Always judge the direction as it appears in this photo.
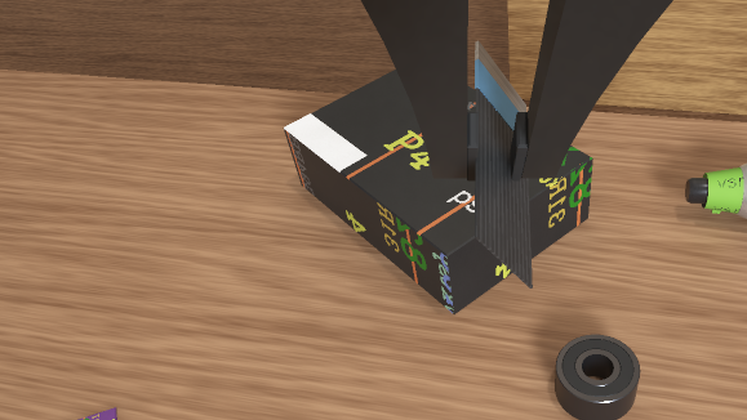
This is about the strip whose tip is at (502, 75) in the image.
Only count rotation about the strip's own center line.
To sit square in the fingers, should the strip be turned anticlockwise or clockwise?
Clockwise

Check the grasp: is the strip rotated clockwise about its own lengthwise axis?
No
